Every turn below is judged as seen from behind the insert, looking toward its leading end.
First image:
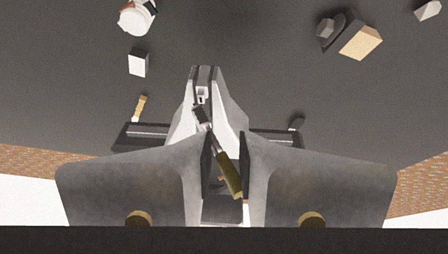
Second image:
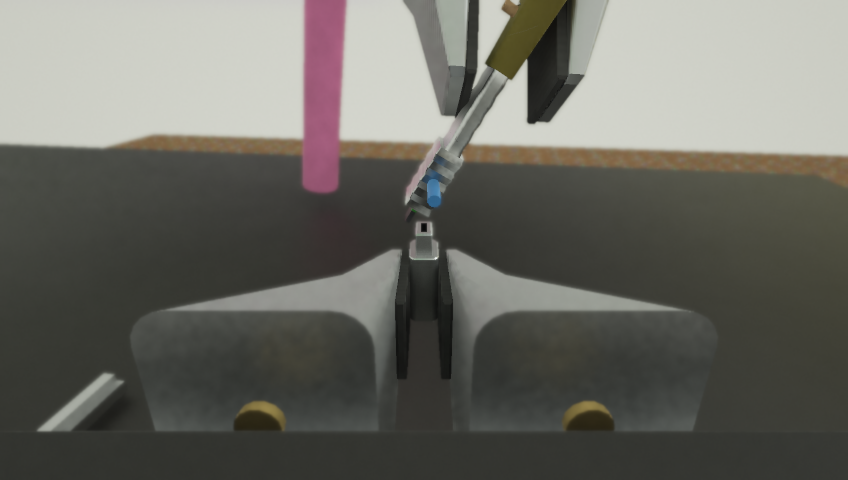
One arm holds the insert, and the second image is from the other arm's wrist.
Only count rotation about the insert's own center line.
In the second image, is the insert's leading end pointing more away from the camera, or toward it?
Away
